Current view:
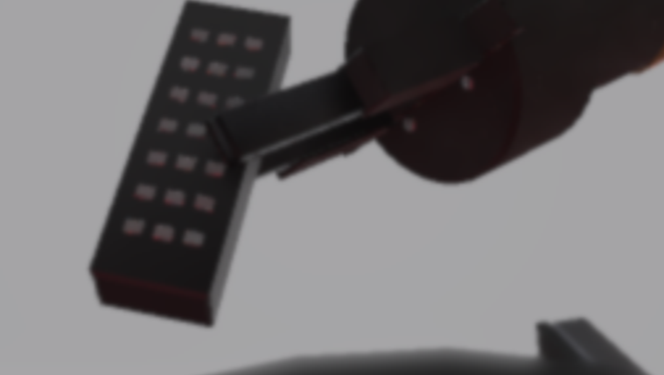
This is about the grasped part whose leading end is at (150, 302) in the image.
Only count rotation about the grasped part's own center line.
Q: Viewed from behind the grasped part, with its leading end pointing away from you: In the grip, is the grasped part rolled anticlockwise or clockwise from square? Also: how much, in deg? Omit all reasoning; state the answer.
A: clockwise, 31°
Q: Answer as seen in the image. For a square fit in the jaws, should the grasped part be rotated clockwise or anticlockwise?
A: clockwise
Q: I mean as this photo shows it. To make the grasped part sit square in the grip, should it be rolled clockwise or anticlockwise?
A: clockwise
